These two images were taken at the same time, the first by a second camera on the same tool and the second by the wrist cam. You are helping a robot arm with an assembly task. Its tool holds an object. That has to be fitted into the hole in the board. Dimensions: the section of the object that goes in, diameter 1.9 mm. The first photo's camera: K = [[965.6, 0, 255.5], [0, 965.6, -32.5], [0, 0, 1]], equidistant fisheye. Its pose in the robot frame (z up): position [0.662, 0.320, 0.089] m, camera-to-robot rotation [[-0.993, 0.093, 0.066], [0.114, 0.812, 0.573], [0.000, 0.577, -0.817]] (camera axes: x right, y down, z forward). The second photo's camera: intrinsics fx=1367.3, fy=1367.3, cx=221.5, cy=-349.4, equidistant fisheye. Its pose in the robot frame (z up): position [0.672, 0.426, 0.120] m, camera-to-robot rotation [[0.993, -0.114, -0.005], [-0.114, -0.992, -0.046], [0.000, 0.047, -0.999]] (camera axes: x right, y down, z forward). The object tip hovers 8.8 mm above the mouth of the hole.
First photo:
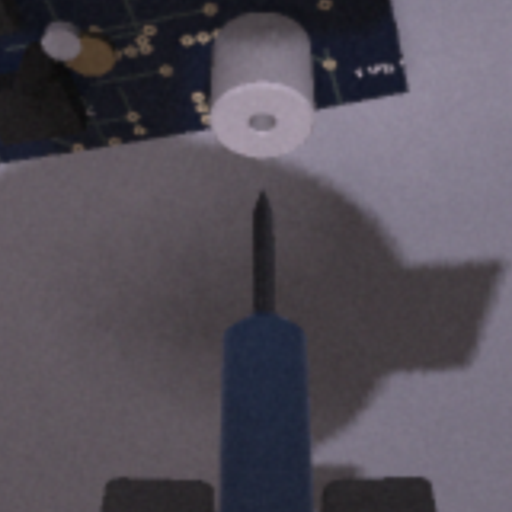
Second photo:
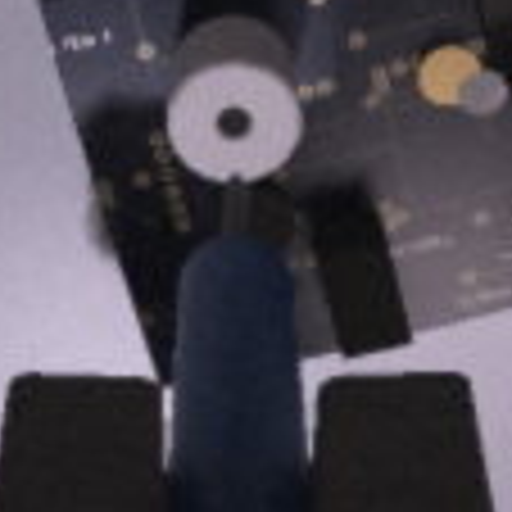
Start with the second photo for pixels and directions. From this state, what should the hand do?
It's lined up and straight, so slide it straight in.
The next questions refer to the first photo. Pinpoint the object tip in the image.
[262, 190]
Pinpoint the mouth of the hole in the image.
[262, 124]
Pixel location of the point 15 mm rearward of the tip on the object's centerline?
[264, 328]
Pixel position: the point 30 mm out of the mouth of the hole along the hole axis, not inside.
[264, 396]
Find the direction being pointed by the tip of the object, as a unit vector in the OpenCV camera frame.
[0.00, -0.57, 0.82]
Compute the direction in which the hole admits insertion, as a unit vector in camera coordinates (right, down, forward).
[0.00, -0.58, 0.82]
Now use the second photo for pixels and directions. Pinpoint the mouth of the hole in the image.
[234, 123]
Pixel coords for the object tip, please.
[235, 173]
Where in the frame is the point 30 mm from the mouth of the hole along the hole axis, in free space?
[238, 322]
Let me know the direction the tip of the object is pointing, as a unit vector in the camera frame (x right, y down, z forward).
[0.00, -0.05, 1.00]
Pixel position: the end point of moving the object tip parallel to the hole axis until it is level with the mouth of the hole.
[234, 126]
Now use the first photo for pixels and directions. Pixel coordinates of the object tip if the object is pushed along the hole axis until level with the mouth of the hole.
[262, 122]
